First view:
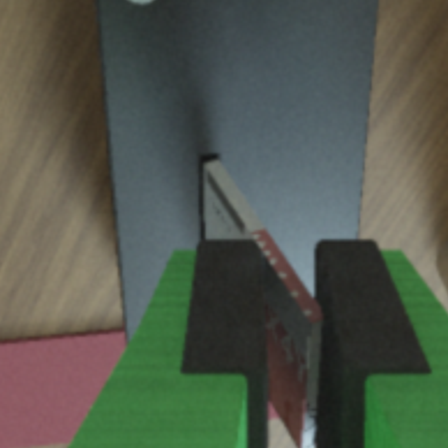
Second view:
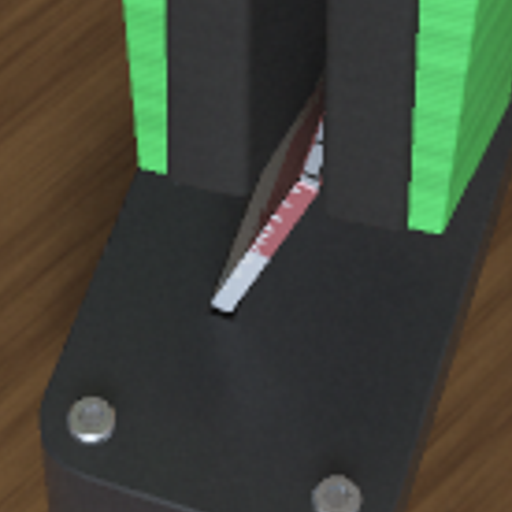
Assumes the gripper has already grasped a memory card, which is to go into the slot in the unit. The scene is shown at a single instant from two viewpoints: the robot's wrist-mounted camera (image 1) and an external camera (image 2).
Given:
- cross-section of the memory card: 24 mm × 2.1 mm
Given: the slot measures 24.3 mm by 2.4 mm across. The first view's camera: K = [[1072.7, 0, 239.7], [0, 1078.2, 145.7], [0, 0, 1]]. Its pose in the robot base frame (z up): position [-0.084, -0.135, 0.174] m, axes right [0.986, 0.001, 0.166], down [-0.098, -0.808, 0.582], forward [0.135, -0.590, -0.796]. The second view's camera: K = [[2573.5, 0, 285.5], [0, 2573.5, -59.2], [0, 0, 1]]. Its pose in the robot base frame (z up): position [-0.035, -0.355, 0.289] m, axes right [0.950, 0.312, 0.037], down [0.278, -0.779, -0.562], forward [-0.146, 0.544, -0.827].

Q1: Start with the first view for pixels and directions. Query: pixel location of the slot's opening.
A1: (210, 224)
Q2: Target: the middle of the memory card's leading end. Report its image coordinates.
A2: (211, 227)
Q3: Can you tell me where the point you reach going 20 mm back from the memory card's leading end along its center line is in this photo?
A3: (271, 322)
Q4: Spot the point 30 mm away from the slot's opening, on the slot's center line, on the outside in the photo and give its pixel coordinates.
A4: (246, 383)
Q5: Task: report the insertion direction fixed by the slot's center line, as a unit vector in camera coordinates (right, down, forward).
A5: [-0.17, -0.58, 0.80]
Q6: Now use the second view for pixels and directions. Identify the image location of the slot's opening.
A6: (259, 211)
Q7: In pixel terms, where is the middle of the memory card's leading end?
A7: (259, 207)
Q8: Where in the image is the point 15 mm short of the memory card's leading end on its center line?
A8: (299, 149)
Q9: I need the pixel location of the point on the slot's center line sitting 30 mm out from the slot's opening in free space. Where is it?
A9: (268, 56)
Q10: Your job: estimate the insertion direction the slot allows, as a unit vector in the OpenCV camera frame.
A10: [-0.04, 0.56, 0.83]
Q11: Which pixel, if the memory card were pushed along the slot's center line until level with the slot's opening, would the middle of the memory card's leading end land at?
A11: (259, 210)
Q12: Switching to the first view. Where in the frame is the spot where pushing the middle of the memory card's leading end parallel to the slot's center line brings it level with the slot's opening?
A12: (210, 224)
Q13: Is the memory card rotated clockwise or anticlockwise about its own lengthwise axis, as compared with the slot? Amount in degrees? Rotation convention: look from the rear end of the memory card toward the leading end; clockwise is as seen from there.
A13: 0.4° clockwise
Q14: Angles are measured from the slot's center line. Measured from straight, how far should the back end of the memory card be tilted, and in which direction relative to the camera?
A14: 3.4°, toward the camera
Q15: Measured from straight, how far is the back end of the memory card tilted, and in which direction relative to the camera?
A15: 3.4°, away from the camera
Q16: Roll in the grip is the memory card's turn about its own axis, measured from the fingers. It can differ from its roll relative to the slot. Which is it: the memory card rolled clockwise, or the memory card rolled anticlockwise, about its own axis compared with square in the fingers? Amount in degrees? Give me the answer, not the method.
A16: 0.8° clockwise
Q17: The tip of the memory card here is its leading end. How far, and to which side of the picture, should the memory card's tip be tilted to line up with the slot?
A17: 14.0° to the right
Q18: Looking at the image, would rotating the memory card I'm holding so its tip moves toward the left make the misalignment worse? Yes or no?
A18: Yes
